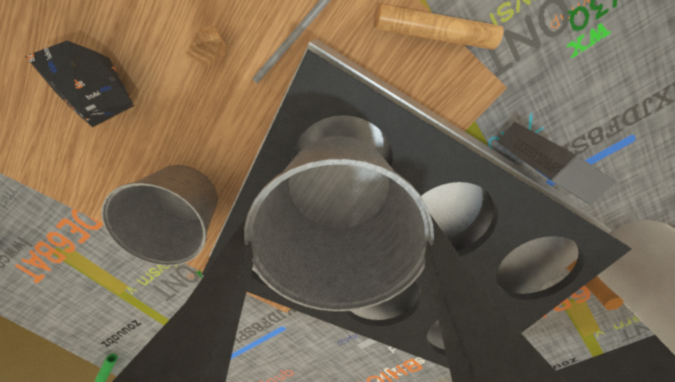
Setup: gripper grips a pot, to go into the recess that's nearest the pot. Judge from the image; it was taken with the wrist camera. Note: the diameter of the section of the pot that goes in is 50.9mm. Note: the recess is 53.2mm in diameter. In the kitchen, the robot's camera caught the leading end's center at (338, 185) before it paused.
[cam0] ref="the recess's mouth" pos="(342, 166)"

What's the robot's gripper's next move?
Move the pot 0.002 m right and 0.005 m closer to the camera. Then push it straight in.
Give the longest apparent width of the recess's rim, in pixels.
102
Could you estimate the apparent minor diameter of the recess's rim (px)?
94
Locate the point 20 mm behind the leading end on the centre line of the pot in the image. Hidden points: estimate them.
(338, 207)
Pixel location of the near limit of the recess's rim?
(342, 115)
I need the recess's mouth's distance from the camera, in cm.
15.8 cm
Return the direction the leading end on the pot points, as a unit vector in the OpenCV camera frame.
[0.00, -0.48, 0.88]
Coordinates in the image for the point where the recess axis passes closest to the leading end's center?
(343, 176)
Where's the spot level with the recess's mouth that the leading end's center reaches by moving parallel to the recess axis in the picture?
(338, 175)
